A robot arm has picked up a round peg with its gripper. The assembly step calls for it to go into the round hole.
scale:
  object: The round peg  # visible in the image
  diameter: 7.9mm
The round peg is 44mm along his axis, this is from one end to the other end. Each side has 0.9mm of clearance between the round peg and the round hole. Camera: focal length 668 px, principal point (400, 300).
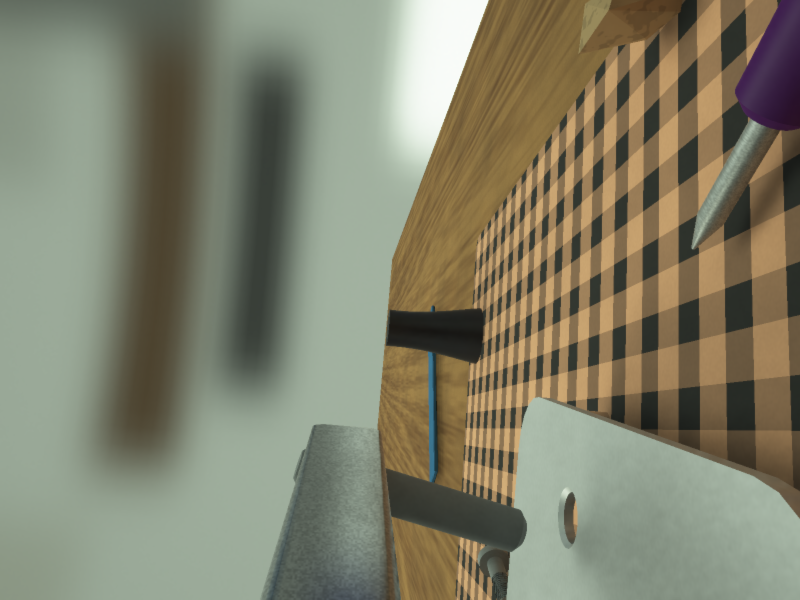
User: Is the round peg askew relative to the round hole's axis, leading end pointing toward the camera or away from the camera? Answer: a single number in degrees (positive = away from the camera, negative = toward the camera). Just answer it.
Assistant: 8
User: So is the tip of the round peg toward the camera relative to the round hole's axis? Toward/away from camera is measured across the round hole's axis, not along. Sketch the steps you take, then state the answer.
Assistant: Leading end at (520, 532), round hole at (567, 517)
Gap along the axis ≈ 9.8 mm
Pushed straight in, it lands at (571, 536)
Its miss has a component of 4.2 px toward the camera
Scale that way ≈ 1.75 px/mm
Offset = 4.2 / 1.75 = 2.4 mm
Answer: yes
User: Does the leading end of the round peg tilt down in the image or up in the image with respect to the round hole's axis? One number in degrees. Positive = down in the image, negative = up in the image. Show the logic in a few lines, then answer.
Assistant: Leading end at (520, 532)
30 mm back along its center line: (370, 486)
If it were straight, that would be at (361, 521)
The difference has a component of 34.8 px up in the image
At about 5.71 px/mm, that's 34.8 / 5.71 = 6.1 mm
Its rear end leans asin(6.1 / 30) = 12° that way, so its leading end points down in the image
Answer: 12
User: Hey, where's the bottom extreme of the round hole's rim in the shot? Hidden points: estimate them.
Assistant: (567, 543)
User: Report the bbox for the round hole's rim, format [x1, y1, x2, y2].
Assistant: [559, 491, 575, 543]
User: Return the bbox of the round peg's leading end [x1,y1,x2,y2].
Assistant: [515, 518, 527, 546]
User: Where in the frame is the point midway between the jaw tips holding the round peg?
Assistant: (343, 460)
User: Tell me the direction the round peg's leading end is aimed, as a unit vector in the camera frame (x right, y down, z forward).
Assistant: [0.94, 0.32, 0.13]
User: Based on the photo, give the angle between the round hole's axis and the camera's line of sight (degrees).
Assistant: 71
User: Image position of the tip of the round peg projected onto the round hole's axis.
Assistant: (517, 513)
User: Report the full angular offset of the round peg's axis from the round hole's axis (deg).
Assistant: 14
